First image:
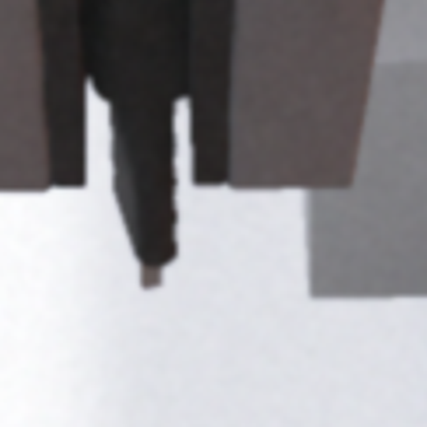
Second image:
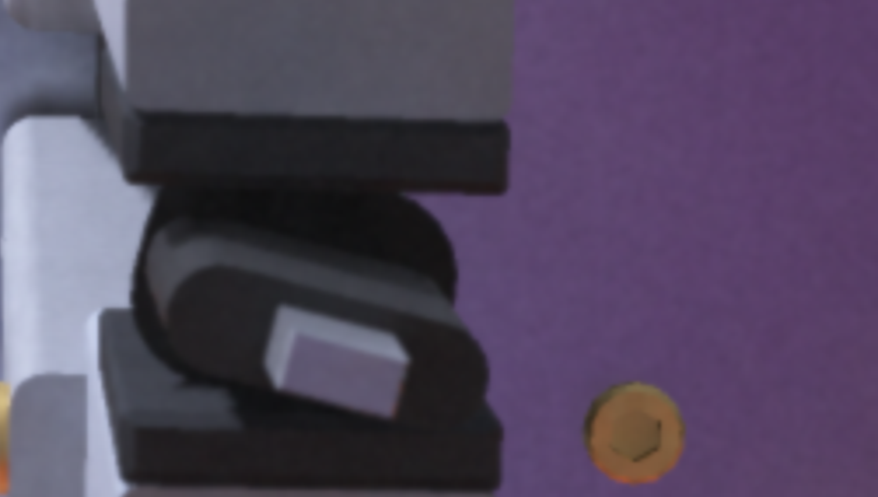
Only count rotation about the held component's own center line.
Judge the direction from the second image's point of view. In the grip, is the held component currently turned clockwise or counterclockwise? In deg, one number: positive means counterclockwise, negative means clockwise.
-14

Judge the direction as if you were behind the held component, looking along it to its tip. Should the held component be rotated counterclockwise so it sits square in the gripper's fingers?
No

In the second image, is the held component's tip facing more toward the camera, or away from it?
Toward

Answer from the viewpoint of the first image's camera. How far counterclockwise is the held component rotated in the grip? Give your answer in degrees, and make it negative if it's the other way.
14

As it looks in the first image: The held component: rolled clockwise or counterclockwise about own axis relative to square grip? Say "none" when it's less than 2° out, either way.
Counterclockwise
